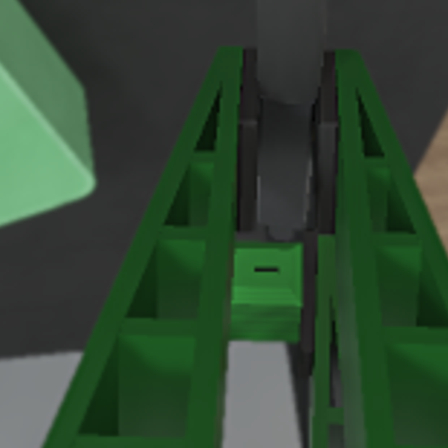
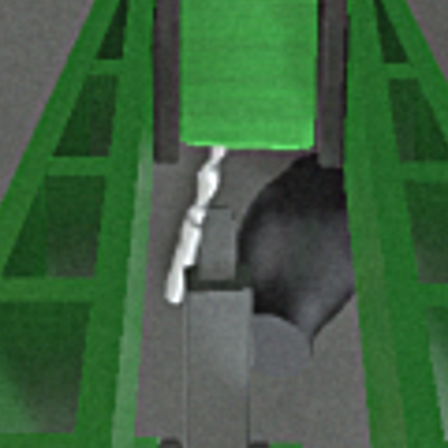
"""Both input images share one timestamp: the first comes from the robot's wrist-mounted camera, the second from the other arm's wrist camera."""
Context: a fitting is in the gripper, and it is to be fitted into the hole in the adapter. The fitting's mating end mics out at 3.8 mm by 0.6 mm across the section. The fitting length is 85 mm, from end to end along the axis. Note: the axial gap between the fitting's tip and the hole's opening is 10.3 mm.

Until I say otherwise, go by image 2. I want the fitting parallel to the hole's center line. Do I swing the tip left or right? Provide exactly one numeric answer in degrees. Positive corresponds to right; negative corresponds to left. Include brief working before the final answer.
Tip at (217, 207)
30 mm back along its center line: (215, 432)
If it were straight, that would be at (215, 432)
The difference has a component of 0.0 px right
At about 9.03 px/mm, that's 0.0 / 9.03 = 0.0 mm
Its back end leans asin(0.0 / 30) = 0° that way
So: 0
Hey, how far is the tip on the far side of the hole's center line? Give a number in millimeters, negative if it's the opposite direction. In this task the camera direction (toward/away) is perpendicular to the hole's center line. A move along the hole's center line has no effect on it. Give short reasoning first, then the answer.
Image 2: tip at (217, 207), hole at (238, 129)
Image 1: tip at (281, 239), hole at (267, 269)
Let g be the gap along the axis, d the offset away from image 2's camera, and s the offset to the right in image 2
s ≈ -2.0 mm
In image 2 it looks 7.9 mm out along the axis: 0.8 g - 0.6 d = 7.9
In image 1 it looks 4.5 mm out along the axis: 0.38 g + 0.92 d + 0.02 s = 4.5
Solving: g = 10.4 mm, d = 0.7 mm
So: 0.7
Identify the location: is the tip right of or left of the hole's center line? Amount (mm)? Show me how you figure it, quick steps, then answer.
Tip at (217, 207), hole at (238, 129)
Gap along the axis ≈ 10.3 mm
Pushed straight in, it lands at (218, 124)
Its miss has a component of 19.9 px left
Scale that way ≈ 9.7 px/mm
Offset = 19.9 / 9.7 = 2.1 mm
So: 2.1 mm left
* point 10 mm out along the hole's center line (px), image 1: (267, 243)
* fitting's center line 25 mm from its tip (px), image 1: (284, 164)
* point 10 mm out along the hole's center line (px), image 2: (237, 209)
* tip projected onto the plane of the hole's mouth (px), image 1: (279, 266)
